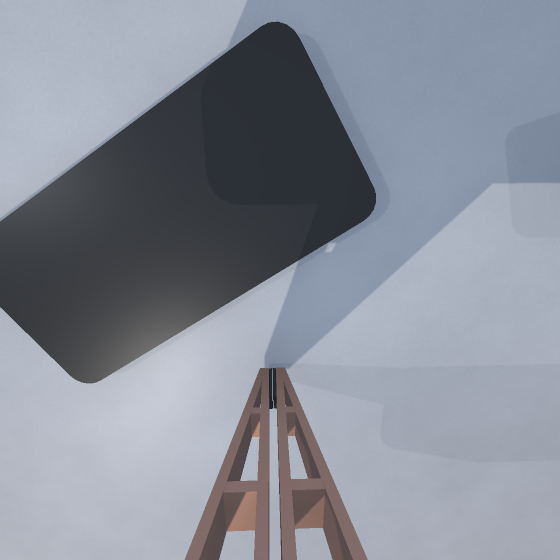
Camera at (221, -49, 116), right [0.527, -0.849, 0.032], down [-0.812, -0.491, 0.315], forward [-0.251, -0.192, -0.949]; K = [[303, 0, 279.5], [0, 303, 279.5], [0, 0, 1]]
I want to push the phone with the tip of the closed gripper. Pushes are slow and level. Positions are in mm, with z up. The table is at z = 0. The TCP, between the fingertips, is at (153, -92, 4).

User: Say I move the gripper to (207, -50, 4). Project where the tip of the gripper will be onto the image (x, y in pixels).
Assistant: (251, 215)

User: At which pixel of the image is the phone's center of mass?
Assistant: (170, 231)

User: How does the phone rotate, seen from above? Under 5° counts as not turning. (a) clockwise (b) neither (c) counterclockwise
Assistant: c
